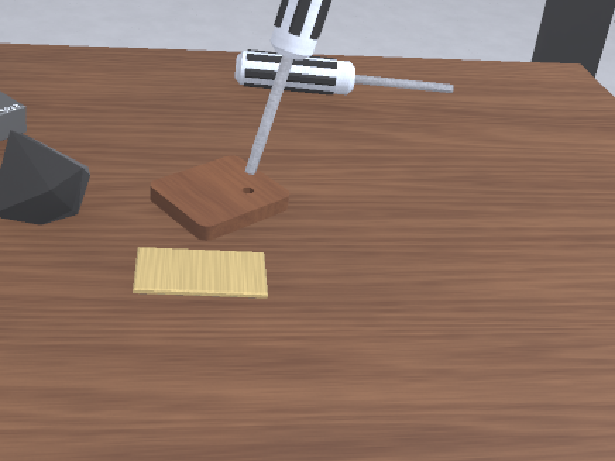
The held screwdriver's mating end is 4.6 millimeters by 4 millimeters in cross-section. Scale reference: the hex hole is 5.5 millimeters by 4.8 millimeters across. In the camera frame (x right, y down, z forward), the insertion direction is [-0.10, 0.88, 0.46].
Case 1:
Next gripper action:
Swing the held screwdriver's top 12° left and 10° towards the camera, pivoting on its tip. Shift the held screwdriver 3.4 mm towards the camera. Then slide it straight in.
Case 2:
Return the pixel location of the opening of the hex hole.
(247, 190)
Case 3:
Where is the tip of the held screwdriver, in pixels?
(250, 172)
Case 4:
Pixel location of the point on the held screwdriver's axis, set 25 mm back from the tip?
(268, 117)
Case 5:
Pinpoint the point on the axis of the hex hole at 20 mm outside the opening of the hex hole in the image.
(252, 148)
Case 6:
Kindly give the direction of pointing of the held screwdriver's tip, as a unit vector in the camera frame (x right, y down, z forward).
[-0.30, 0.91, 0.29]
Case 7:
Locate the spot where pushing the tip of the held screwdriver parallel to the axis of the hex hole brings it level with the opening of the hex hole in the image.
(248, 186)
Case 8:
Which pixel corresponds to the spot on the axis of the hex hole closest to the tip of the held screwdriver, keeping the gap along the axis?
(249, 176)
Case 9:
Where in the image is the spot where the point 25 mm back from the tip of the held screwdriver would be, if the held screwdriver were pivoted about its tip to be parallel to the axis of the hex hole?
(255, 118)
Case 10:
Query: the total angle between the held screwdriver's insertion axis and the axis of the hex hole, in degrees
16
